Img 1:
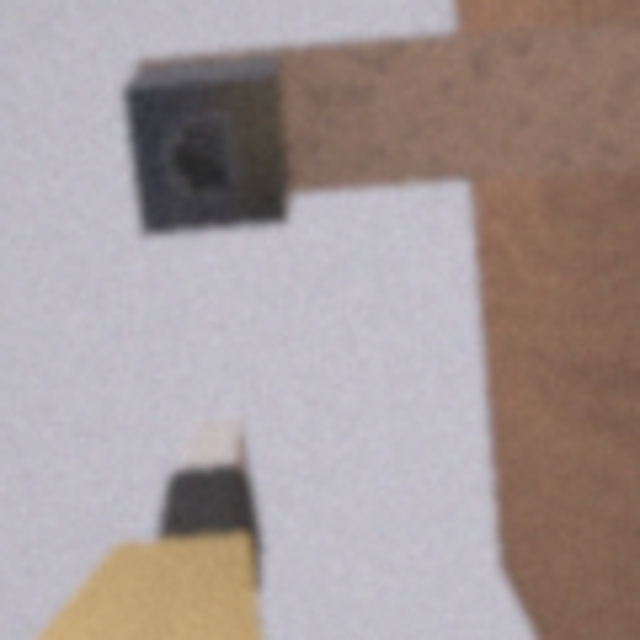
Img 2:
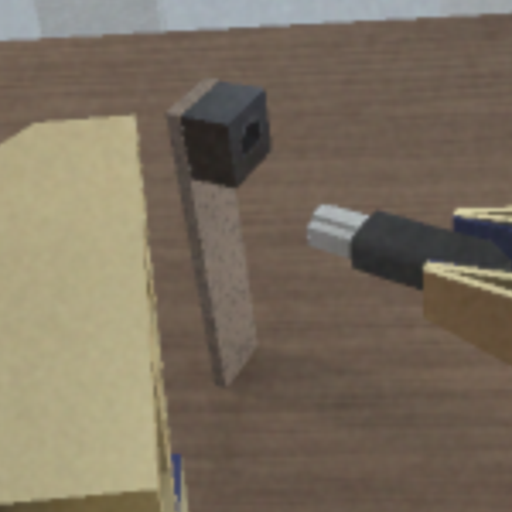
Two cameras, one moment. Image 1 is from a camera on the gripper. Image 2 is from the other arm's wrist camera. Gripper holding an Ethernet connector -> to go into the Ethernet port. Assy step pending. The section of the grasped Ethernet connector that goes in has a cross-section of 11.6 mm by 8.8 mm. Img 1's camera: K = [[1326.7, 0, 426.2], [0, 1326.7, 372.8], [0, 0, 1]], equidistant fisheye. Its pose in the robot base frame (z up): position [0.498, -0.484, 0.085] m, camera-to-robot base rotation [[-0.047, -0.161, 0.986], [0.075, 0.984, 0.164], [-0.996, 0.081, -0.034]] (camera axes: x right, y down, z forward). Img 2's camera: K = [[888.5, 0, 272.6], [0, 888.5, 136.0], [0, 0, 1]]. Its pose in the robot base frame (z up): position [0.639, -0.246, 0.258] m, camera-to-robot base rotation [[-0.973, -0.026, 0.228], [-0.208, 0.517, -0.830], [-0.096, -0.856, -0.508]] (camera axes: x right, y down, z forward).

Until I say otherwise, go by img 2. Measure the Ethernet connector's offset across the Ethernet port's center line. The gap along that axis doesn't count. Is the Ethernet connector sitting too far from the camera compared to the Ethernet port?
No

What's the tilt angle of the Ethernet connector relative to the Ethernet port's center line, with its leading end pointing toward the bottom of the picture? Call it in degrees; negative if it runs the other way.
-3

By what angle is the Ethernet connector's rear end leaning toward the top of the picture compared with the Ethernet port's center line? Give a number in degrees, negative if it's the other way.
-3

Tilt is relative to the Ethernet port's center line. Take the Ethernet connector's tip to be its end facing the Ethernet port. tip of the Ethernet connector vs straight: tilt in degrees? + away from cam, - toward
+6°

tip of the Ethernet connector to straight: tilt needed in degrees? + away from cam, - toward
-6°
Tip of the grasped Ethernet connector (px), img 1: [223, 451]
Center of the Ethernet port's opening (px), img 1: [205, 156]
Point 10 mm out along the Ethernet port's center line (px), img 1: [200, 173]
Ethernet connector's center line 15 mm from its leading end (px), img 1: [215, 514]
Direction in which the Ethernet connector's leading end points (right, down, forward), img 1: [-0.05, -0.52, 0.85]
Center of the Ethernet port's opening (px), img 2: [250, 138]
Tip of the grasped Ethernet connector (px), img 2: [318, 224]
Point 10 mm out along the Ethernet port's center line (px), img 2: [277, 143]
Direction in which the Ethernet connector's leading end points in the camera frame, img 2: [-0.82, -0.20, 0.53]
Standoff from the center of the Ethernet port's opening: 39.5 mm
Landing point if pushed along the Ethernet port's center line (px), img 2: [199, 197]
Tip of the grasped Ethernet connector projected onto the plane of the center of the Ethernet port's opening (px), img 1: [240, 342]

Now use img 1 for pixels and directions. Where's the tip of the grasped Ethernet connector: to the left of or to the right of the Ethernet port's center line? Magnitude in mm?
Right, 12.7 mm

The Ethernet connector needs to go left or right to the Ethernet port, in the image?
Left
